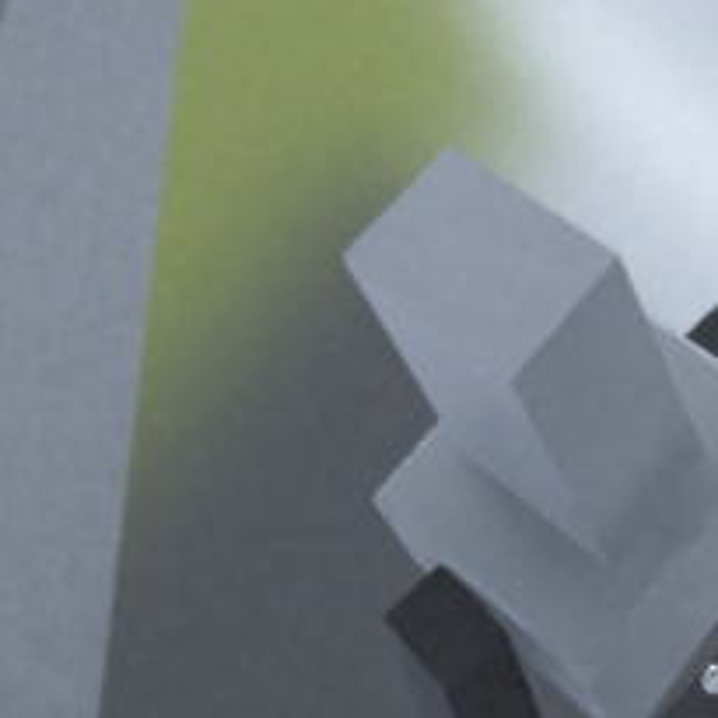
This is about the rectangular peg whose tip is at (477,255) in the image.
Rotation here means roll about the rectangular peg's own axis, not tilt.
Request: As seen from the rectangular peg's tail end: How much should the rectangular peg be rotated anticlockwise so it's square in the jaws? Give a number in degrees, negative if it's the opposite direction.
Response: 6
